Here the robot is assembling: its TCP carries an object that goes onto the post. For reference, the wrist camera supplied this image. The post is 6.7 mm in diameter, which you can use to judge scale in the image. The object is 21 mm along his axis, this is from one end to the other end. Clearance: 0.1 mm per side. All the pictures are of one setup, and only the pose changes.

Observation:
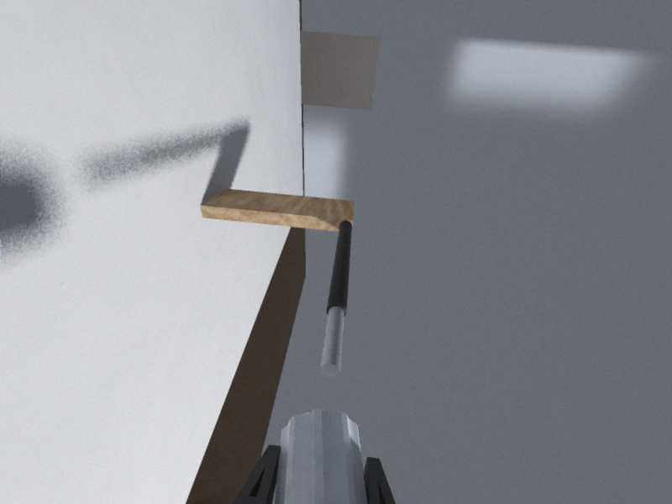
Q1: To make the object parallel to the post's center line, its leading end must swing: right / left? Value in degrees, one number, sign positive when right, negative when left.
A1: +9
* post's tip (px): x=330, y=370
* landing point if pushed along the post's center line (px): x=326, y=376

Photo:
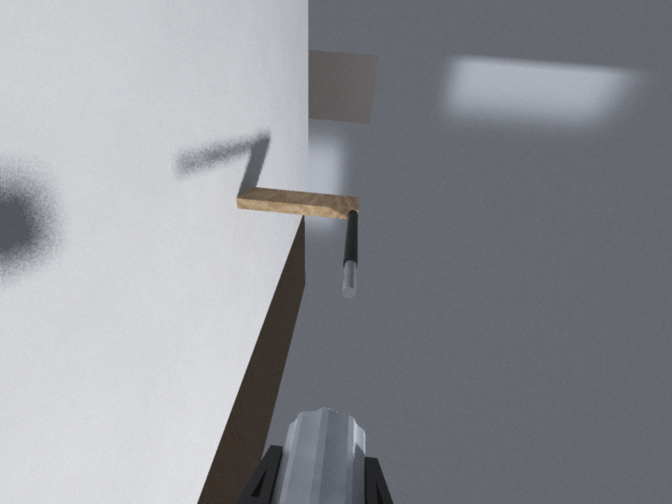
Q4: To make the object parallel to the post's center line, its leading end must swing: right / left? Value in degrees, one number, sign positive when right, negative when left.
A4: -1
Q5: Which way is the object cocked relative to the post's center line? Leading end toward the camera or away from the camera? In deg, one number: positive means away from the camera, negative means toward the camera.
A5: +2
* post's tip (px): x=348, y=292
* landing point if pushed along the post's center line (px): x=340, y=292

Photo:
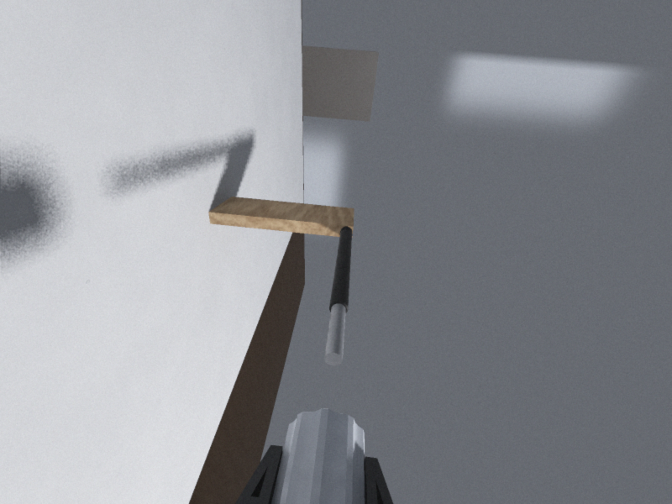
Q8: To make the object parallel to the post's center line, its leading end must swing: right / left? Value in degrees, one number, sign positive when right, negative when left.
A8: 0
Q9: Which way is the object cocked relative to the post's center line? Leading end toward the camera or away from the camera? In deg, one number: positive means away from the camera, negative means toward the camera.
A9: 0
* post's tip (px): x=333, y=359
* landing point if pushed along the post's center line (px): x=333, y=359

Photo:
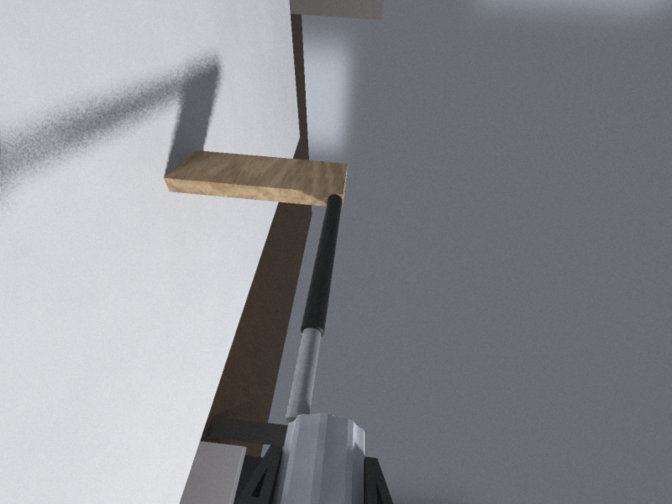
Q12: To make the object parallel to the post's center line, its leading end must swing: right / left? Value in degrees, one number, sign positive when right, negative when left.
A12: 0
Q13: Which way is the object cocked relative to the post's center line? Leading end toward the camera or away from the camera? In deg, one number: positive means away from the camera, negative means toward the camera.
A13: +5
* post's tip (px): x=296, y=420
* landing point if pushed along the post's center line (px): x=326, y=424

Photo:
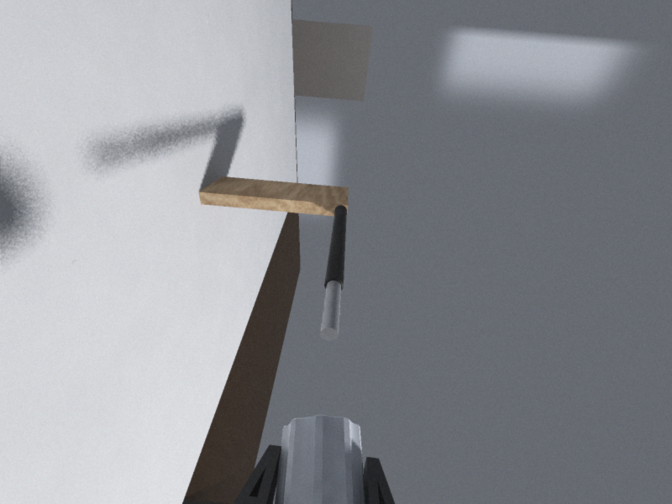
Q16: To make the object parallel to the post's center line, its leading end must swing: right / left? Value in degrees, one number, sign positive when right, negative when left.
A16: +5
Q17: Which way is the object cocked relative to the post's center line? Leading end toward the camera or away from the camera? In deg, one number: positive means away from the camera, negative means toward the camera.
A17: -10
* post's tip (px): x=329, y=334
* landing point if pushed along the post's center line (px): x=329, y=343

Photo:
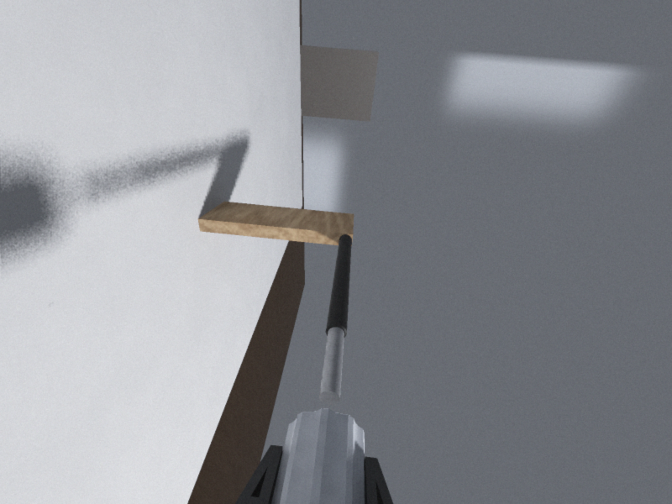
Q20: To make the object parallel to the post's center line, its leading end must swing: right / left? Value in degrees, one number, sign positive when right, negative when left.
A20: 0
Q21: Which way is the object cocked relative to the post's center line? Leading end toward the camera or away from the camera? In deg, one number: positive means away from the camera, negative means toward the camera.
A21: 0
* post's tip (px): x=329, y=398
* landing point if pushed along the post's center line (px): x=329, y=398

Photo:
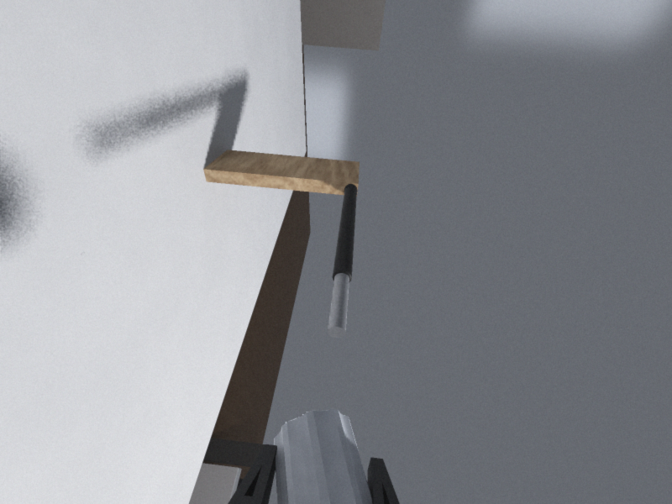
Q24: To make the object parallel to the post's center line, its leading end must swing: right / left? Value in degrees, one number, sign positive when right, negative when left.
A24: +19
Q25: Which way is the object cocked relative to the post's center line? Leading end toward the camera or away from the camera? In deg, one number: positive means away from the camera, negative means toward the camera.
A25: +8
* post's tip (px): x=336, y=332
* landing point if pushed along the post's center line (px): x=325, y=335

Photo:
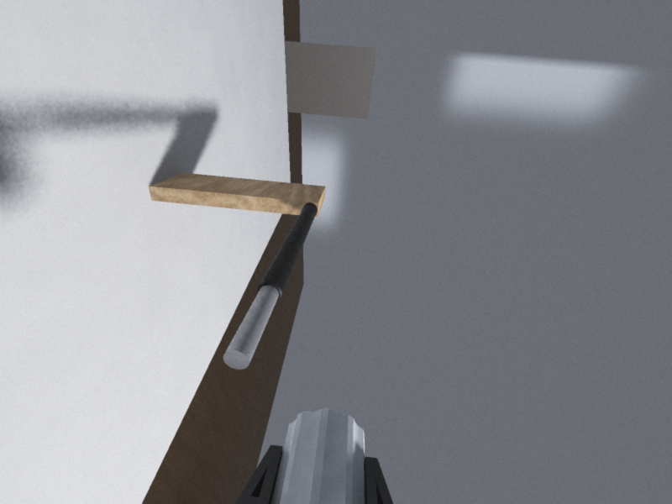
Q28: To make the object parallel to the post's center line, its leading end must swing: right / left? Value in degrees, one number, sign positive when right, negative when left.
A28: 0
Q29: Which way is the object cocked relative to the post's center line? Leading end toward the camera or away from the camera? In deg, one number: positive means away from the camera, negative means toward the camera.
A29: 0
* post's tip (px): x=236, y=360
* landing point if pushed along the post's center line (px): x=326, y=426
